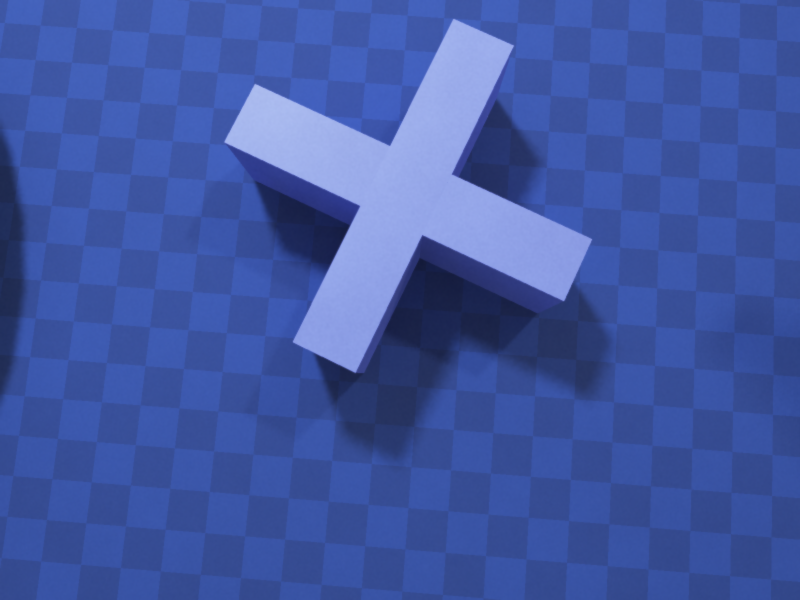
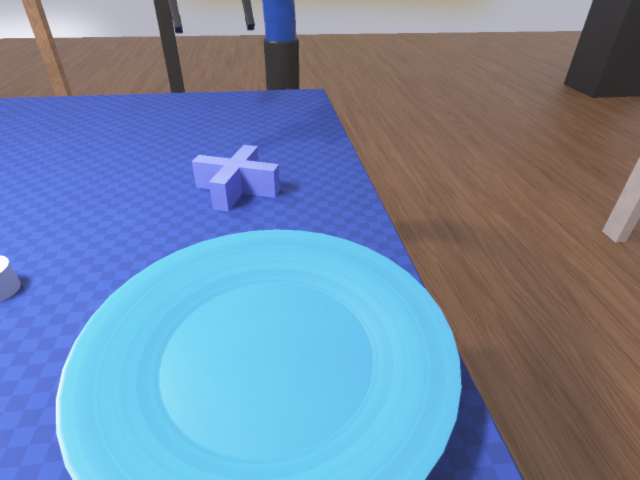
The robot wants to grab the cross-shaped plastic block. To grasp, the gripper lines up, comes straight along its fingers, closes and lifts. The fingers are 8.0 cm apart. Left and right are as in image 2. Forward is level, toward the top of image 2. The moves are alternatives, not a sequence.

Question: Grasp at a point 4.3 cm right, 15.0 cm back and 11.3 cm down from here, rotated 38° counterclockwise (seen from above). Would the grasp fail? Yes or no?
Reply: No

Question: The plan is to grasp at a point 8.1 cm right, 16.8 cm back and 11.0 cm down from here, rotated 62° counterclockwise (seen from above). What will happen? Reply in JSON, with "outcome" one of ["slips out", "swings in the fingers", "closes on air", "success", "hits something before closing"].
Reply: {"outcome": "success"}

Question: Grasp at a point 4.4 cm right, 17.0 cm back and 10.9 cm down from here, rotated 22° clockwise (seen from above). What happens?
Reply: A finger hits the cross-shaped plastic block on the way in.

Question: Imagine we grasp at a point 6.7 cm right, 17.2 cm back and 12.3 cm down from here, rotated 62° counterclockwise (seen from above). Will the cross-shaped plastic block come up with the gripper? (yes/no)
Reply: no

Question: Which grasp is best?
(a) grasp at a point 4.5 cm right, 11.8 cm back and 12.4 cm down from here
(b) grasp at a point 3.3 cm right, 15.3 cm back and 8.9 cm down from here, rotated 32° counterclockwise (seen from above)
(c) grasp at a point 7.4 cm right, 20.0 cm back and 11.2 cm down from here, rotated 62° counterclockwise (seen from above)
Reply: (c)

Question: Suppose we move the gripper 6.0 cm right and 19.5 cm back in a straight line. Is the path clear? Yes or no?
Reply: Yes

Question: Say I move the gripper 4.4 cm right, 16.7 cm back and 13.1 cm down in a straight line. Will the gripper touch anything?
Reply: Yes.
